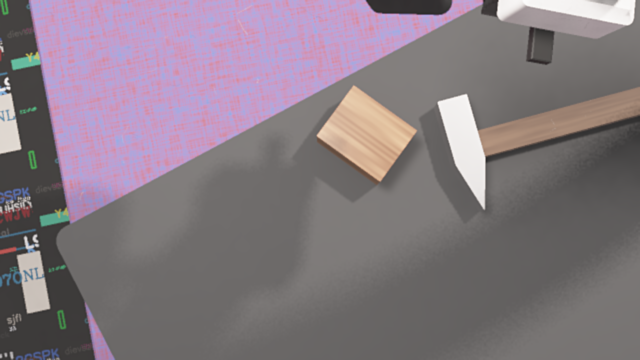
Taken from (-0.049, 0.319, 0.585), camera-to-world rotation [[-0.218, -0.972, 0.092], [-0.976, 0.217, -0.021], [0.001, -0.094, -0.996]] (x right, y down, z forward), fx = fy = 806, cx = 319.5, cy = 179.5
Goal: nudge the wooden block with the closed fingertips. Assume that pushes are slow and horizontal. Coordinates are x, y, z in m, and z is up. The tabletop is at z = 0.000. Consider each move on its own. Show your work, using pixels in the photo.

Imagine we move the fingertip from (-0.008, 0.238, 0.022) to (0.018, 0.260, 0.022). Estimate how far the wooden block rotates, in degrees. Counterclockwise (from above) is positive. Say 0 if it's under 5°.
Center of mass: (365, 136)
Path: (419, 172) to (380, 144)
The line of the push goes through the center of mass.
That leaves almost no lever to turn it.
Answer: 0

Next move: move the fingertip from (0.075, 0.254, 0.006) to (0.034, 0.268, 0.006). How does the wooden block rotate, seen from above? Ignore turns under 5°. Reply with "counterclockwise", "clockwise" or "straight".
Center of mass: (365, 136)
Path: (368, 70) to (363, 129)
Looking along the push, its line passes 0.002 m right of the center of mass.
The fingertip meets that side 31° from head-on, so it slides along it, and the force ends up right of the center of mass.
That turns it counterclockwise.
Answer: counterclockwise
